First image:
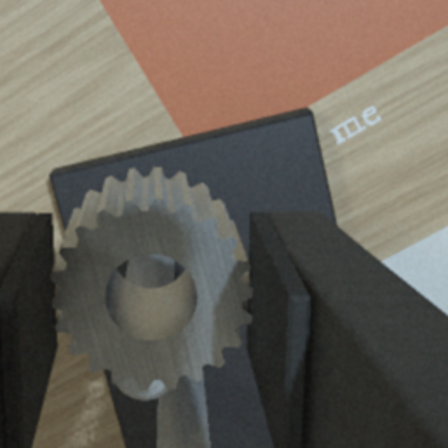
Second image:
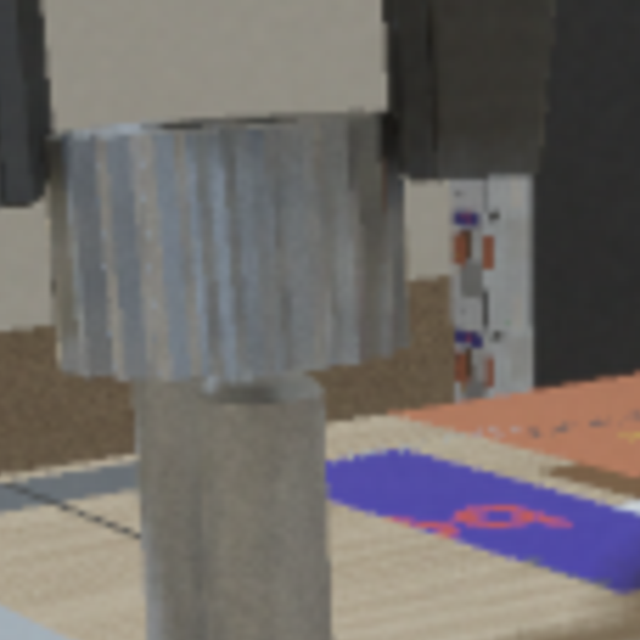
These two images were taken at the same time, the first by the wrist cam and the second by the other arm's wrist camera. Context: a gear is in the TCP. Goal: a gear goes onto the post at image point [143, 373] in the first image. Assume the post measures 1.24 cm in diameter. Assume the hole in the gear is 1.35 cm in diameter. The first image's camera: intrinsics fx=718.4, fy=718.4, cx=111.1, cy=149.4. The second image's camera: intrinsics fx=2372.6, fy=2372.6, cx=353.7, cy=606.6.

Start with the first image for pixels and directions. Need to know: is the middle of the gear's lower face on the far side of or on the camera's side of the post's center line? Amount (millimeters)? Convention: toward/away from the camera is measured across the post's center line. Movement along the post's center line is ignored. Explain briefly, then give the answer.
The first image: leading end at (150, 251), post at (143, 373)
The second image: leading end at (235, 352), post at (259, 376)
Let g be the gap along the axis, d the offset away from the first image's camera, and s the offset to the right in the first image
s ≈ -0.2 mm
In the first image it looks -20.1 mm out along the axis: 0.47 g + 0.88 d = -20.1
In the second image it looks 2.1 mm out along the axis: 0.98 g + 0.17 d + 0.01 s = 2.1
Solving: g = 6.7 mm, d = -26.4 mm
So: camera's side, 26.4 mm
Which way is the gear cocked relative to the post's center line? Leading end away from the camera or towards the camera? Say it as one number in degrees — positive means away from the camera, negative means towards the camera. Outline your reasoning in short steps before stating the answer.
If it were straight, the gear would be seen about 19° from end-on
It's seen about 20° from end-on
Its back end leans 20 - 19 = 1° away from the camera, so its leading end points towards the camera
So: -1
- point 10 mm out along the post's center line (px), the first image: (141, 401)
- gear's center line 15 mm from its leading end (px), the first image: (151, 286)
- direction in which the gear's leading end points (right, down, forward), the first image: [0.05, -0.21, 0.98]
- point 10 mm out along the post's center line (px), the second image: (254, 272)
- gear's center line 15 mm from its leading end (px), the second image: (222, 174)
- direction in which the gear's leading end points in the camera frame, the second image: [0.06, 0.97, 0.24]
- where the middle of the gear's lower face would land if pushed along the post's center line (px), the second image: (239, 431)
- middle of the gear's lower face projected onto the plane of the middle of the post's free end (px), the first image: (151, 239)
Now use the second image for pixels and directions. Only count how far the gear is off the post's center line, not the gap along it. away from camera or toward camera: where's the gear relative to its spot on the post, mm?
toward camera, 26.3 mm
